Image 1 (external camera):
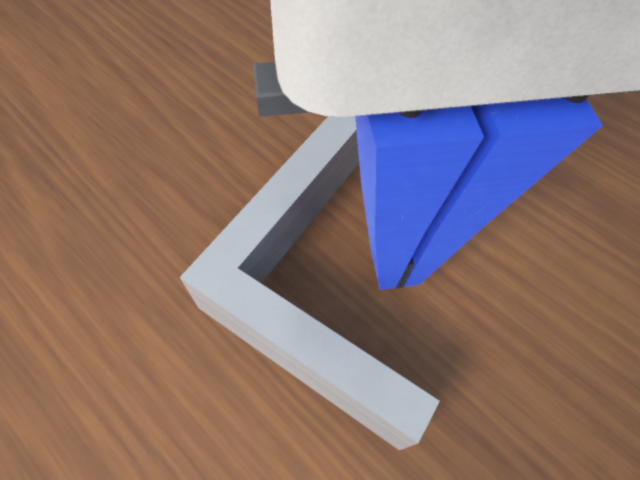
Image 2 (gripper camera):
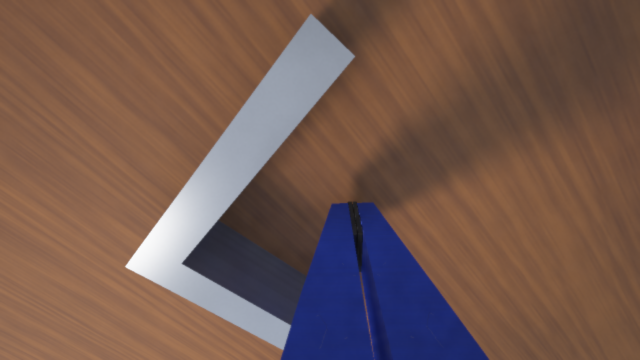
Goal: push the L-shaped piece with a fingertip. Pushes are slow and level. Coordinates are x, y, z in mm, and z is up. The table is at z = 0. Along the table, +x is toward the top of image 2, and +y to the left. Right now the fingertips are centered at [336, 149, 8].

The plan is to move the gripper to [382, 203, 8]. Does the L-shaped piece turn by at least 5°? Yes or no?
Yes

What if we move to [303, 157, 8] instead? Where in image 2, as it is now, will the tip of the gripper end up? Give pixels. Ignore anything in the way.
[331, 278]
